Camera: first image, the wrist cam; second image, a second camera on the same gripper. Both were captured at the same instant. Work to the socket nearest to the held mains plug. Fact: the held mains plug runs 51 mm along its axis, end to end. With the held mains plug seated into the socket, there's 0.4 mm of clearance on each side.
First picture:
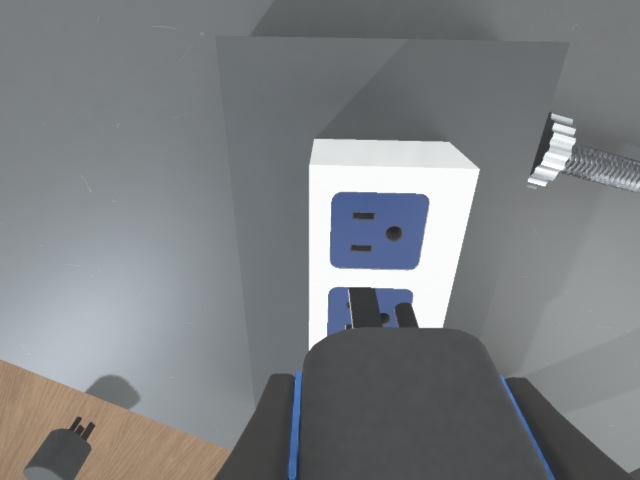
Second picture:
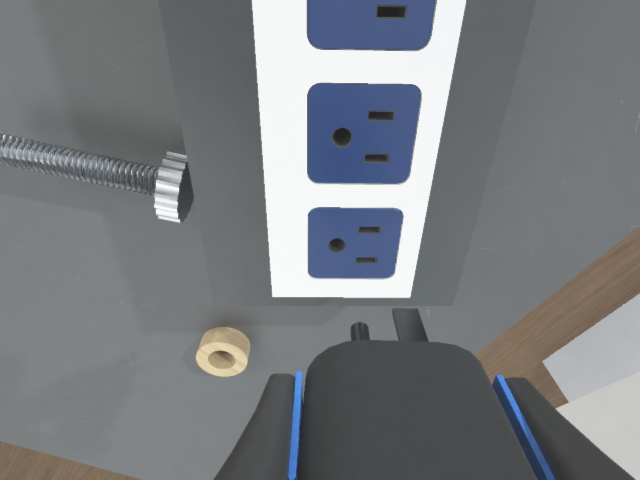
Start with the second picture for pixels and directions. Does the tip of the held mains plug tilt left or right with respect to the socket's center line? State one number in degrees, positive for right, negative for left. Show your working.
Tip at (381, 328)
30 mm back along its center line: (401, 436)
If it were straight, that would be at (406, 443)
The difference has a component of 3.7 px left
At about 5.32 px/mm, that's 3.7 / 5.32 = 0.7 mm
Its tail end leans asin(0.7 / 30) = 1° that way, so its tip points right
Final answer: 1

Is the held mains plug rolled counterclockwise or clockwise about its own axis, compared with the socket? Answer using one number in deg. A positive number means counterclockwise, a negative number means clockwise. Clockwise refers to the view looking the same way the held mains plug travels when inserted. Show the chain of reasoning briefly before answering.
Across its tip, its midline runs from (350, 327) to (413, 329)
Matched to the socket, that would run from (350, 327) to (413, 329)
So it's rolled about 0°
Final answer: 0

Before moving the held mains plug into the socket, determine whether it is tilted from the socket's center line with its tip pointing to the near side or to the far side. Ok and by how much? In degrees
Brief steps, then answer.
If it were straight, the held mains plug would be seen about 46° from end-on
It's seen about 41° from end-on
Its tail end leans 46 - 41 = 5° to the near side, so its tip points to the far side
Final answer: 5 degrees to the far side
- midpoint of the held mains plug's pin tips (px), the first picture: (379, 307)
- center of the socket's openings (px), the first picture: (377, 233)
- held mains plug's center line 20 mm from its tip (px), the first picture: (393, 376)
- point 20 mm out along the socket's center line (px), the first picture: (384, 264)
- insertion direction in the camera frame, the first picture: [0.03, -0.48, 0.87]
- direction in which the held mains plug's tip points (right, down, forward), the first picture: [-0.01, -0.55, 0.83]
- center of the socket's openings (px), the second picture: (353, 245)
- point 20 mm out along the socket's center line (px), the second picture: (359, 280)
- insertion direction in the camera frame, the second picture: [-0.01, -0.53, 0.85]
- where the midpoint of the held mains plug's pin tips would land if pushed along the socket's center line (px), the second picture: (363, 245)
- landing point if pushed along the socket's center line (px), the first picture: (366, 233)
